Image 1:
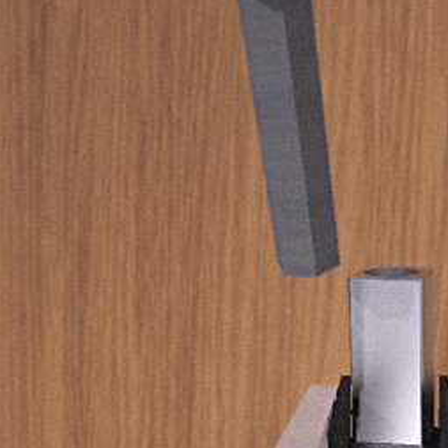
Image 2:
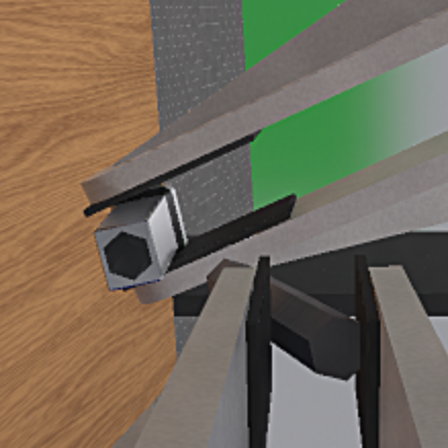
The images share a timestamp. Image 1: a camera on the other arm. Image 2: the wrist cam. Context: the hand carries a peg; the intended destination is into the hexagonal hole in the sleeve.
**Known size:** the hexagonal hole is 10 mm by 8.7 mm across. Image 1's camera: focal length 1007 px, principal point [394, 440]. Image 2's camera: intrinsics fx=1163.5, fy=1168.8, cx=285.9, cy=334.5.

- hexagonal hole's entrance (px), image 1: [392, 271]
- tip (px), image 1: [308, 263]
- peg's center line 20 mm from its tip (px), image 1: [291, 130]
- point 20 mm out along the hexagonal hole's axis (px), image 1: [390, 145]
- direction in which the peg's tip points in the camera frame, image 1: [0.07, 0.79, 0.61]
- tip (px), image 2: [230, 282]
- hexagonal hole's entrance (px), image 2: [127, 255]
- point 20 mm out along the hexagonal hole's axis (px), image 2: [111, 280]
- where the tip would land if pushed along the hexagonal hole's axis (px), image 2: [231, 277]
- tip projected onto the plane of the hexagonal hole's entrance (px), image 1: [309, 291]
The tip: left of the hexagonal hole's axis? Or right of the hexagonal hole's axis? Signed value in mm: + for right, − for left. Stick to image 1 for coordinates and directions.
-13.0
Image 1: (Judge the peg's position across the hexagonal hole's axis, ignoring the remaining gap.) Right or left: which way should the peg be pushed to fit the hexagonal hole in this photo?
It should be pushed to the right.
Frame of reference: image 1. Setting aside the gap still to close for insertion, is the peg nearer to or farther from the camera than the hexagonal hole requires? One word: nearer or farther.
nearer
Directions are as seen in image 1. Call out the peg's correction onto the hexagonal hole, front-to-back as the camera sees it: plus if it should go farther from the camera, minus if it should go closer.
+16.0 mm
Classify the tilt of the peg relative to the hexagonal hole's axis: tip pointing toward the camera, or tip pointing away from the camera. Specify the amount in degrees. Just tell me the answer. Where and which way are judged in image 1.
18° away
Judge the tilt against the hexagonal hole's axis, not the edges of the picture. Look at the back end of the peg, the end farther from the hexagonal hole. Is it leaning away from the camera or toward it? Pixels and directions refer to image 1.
Toward it
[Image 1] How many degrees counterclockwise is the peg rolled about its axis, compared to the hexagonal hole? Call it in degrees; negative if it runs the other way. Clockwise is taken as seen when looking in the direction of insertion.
0
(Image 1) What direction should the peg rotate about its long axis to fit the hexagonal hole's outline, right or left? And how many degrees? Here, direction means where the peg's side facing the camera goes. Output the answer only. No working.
0°
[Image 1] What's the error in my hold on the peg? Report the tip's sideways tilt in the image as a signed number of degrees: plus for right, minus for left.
4°
